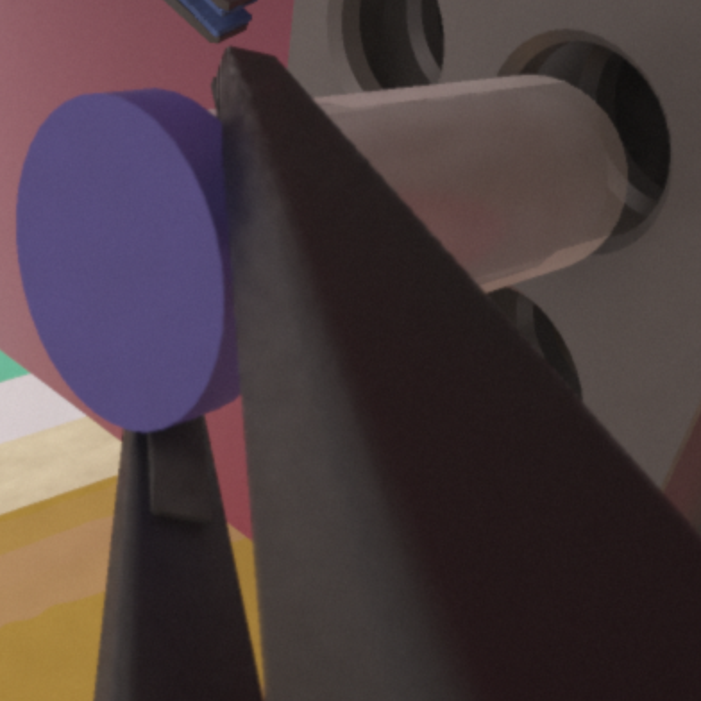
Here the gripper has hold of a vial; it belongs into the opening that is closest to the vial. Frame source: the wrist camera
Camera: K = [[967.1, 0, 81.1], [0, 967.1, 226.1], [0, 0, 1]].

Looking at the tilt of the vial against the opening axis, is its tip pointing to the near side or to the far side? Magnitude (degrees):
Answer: far side, 16.9 degrees
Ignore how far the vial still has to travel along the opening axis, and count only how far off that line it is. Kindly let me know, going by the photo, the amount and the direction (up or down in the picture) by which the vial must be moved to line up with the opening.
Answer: Up, 2 mm
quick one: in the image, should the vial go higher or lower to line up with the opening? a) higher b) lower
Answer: a
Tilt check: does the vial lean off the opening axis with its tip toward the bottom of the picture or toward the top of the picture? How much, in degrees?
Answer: down, 2.1 degrees
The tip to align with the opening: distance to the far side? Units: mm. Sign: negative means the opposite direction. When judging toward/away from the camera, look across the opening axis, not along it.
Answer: -3
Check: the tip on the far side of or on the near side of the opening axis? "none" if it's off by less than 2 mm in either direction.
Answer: far side
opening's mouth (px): [569, 144]
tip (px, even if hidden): [530, 173]
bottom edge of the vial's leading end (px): [554, 258]
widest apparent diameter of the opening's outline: 202 px
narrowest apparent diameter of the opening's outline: 159 px
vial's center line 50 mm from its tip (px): [256, 231]
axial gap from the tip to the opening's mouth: 5 mm
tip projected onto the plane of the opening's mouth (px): [559, 165]
